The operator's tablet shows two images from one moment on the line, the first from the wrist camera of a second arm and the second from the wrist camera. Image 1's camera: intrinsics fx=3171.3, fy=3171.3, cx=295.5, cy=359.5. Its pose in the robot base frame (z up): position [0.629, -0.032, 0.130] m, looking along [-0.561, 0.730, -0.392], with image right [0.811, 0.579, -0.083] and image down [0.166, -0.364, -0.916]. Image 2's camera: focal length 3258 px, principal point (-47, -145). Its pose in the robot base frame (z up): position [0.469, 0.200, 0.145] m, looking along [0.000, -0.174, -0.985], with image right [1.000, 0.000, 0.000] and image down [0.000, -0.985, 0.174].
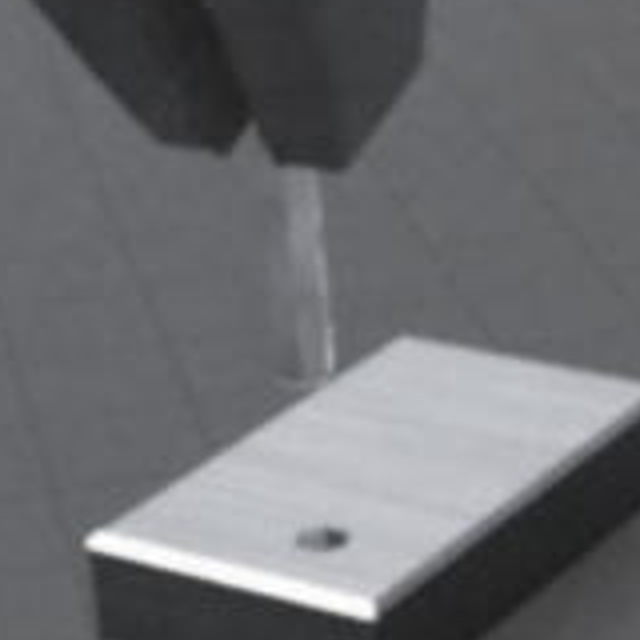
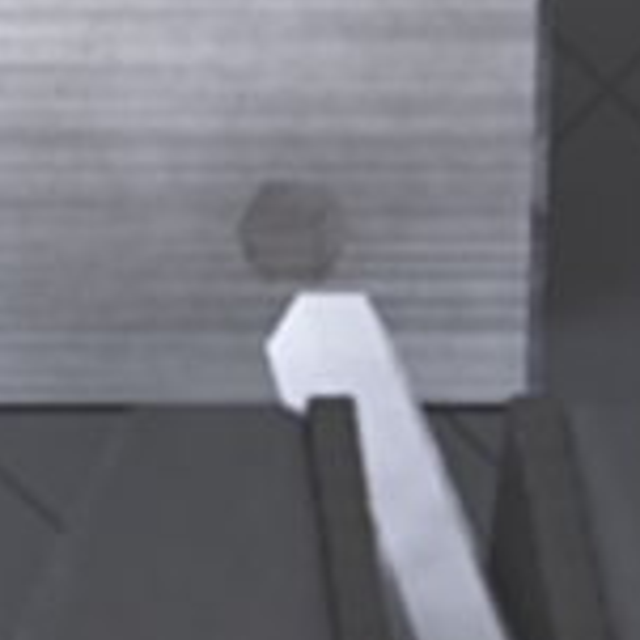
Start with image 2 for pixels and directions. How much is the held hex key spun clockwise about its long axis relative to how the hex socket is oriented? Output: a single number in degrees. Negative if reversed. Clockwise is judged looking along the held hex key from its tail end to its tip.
0

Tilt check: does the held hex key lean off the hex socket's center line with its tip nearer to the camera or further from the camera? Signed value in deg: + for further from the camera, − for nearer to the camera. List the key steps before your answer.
If it were straight, the held hex key would be seen about 20° from end-on
It's seen about 20° from end-on
Its tail end leans 20 - 20 = 0°
Final answer: 0

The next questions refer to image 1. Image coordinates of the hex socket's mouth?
(322, 539)

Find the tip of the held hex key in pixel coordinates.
(306, 377)

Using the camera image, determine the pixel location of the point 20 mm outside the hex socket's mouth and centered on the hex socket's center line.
(302, 322)

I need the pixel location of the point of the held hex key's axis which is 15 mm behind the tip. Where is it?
(291, 208)

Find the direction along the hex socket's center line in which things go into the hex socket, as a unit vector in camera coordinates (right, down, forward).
[0.08, 0.92, 0.39]

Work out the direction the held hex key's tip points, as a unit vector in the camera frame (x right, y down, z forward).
[0.08, 0.92, 0.39]

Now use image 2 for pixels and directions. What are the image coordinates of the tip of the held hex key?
(330, 344)

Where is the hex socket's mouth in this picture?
(293, 232)

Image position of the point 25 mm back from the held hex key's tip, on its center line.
(422, 605)

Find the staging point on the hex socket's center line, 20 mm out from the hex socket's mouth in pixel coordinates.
(349, 388)

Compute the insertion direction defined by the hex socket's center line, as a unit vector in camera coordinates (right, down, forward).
[0.00, -0.17, 0.98]

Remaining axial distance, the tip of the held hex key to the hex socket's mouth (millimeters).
14.9 mm

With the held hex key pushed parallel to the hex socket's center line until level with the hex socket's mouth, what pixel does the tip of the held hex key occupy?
(290, 232)

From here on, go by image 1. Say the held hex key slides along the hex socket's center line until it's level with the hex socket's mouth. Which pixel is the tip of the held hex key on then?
(320, 539)
